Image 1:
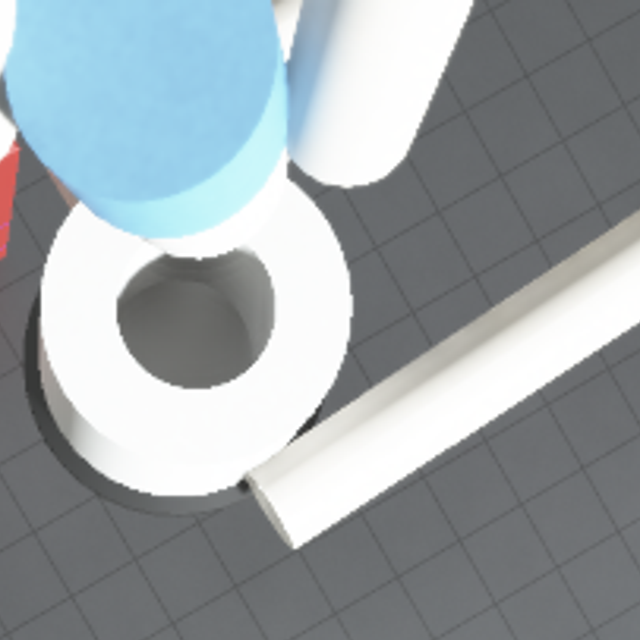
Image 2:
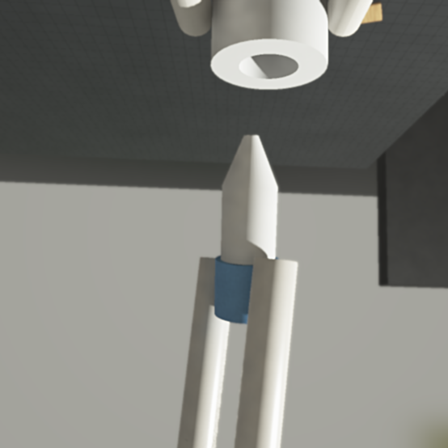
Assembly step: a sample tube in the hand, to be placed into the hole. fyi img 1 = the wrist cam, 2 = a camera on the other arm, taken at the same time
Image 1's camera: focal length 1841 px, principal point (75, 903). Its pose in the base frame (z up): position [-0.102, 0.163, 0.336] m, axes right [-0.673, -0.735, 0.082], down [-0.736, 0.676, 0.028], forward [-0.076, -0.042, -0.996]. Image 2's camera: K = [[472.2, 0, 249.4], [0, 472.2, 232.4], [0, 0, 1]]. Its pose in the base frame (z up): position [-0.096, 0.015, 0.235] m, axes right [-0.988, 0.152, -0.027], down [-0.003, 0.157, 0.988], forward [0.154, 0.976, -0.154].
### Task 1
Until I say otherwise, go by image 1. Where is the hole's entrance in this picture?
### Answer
(196, 308)

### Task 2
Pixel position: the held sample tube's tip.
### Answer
(213, 194)

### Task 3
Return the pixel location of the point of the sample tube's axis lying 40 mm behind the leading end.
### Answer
(140, 59)

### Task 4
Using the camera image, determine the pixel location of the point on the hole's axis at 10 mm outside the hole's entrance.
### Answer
(207, 277)

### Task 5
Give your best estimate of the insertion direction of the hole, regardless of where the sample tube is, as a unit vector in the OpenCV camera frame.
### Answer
[-0.03, -0.08, 1.00]

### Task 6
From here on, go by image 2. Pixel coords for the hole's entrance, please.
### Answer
(268, 67)

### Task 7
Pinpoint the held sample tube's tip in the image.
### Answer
(251, 135)

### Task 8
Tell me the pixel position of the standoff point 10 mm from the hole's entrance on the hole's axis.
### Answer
(268, 110)

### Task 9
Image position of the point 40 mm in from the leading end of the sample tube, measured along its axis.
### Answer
(246, 310)

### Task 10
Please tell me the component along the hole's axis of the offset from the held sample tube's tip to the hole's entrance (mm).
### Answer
16.6 mm

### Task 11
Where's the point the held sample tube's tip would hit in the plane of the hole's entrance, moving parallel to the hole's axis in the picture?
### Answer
(251, 62)

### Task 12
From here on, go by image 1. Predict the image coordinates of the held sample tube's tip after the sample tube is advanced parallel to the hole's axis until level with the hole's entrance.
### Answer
(194, 253)

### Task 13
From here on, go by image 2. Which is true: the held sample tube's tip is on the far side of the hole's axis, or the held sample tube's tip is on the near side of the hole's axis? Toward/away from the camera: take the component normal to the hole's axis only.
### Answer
near side

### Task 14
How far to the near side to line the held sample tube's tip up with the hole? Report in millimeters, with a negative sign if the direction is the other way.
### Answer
-2.4

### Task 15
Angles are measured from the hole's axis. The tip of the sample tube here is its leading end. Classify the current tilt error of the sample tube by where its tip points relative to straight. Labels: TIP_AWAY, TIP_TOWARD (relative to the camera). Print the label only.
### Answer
TIP_TOWARD

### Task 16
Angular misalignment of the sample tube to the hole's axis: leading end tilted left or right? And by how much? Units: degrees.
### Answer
right, 1 degree

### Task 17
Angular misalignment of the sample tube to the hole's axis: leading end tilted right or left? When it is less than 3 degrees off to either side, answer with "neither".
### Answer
neither

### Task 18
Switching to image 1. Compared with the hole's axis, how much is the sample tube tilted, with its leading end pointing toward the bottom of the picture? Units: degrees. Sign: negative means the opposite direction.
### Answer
-6
